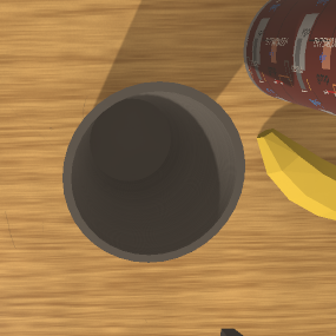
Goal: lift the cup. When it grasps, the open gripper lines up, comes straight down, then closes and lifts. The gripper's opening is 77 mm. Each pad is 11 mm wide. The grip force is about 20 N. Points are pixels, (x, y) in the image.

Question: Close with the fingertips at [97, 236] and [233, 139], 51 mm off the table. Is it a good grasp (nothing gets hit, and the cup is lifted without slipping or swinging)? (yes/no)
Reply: yes
